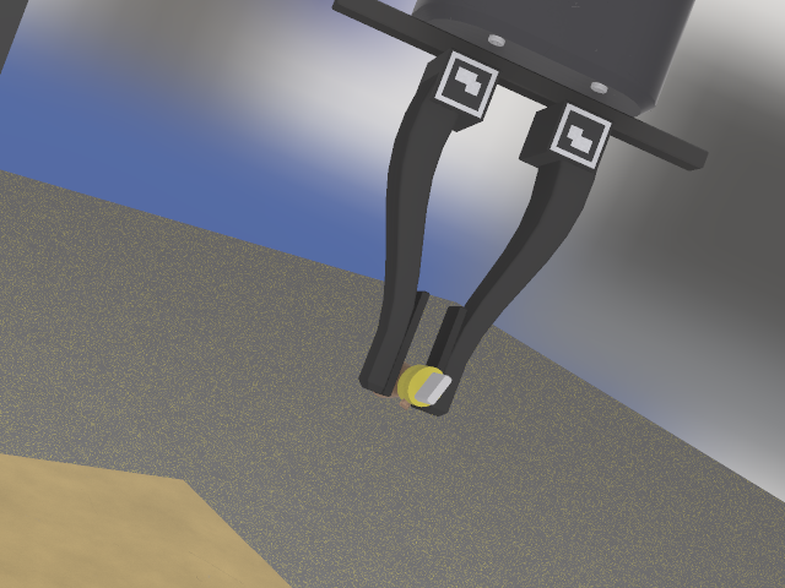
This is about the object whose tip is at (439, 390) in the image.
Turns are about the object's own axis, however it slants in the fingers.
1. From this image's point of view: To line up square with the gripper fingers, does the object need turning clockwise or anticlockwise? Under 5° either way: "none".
Anticlockwise

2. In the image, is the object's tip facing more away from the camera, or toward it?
Toward
